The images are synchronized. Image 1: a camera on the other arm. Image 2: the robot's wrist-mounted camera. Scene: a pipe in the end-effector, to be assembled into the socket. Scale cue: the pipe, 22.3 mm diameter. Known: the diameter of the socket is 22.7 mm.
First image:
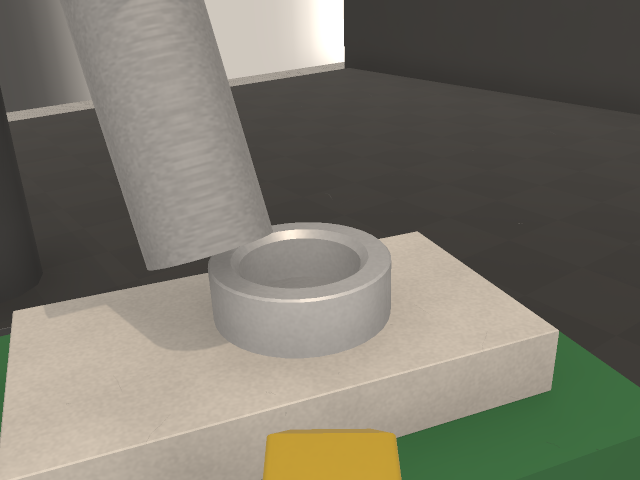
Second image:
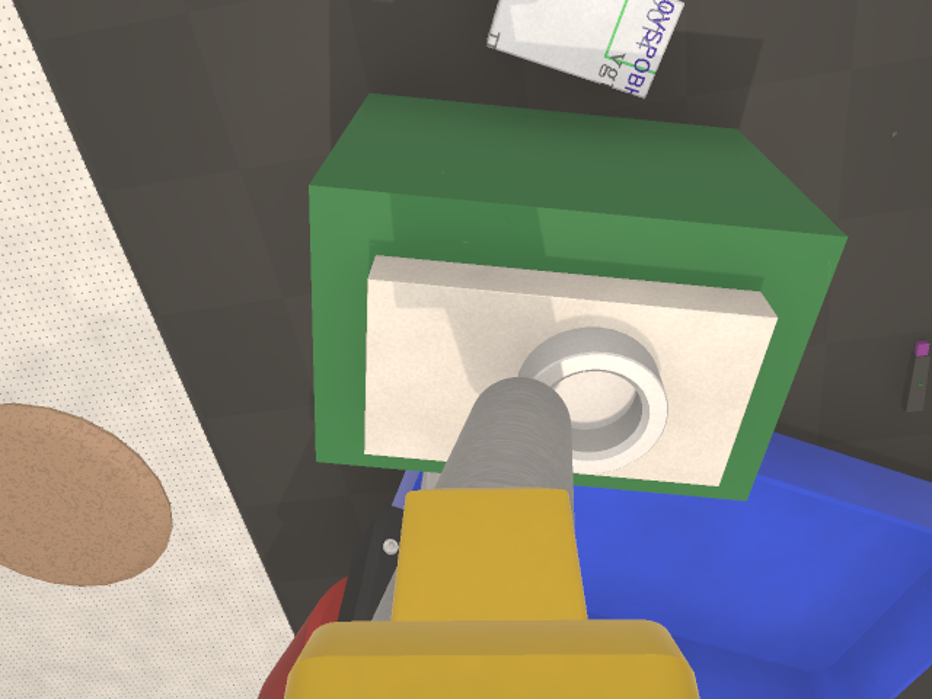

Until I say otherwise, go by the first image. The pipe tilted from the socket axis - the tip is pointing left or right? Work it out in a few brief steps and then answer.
Tip at x=211, y=249
30 mm back along its center line: x=157, y=78
If it were straight, that would be at x=190, y=71
The difference has a component of 39.4 px left
At about 6.33 px/mm, that's 39.4 / 6.33 = 6.2 mm
Its rear end leans asin(6.2 / 30) = 12° that way, so its tip points right
So: Right

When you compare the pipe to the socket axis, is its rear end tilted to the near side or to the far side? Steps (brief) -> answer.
If it were straight, the pipe would be seen about 66° from end-on
It's seen about 85° from end-on
Its rear end leans 85 - 66 = 19° to the far side, so its tip points to the near side
So: Far side

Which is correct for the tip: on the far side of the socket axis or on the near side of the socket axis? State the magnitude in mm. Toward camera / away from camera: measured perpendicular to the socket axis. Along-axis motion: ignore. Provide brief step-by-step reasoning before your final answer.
The first image: tip at x=211, y=249, socket at x=299, y=255
The second image: tip at x=519, y=426, socket at x=592, y=416
Let g be the gap along the axis, d the offset away from the first image's camera, and s the offset to the right in the first image
s ≈ -15.6 mm
In the first image it looks 1.9 mm out along the axis: 0.91 g + 0.42 d + 0.03 s = 1.9
In the second image it looks -0.4 mm out along the axis: 0.6 g - 0.67 d + 0.43 s = -0.4
Solving: g = 4.9 mm, d = -5.0 mm
So: Near side, 5.0 mm

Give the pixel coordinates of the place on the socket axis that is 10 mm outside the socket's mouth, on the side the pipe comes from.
x=296, y=205

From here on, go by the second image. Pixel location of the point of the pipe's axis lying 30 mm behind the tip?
x=509, y=473

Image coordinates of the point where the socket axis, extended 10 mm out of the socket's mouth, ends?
x=597, y=445

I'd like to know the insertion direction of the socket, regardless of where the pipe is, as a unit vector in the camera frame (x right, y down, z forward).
[0.04, -0.52, 0.85]

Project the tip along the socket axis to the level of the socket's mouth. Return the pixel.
x=519, y=413

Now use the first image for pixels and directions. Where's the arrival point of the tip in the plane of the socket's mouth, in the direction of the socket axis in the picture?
x=214, y=275

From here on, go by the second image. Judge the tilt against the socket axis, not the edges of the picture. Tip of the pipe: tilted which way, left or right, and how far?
2° to the right
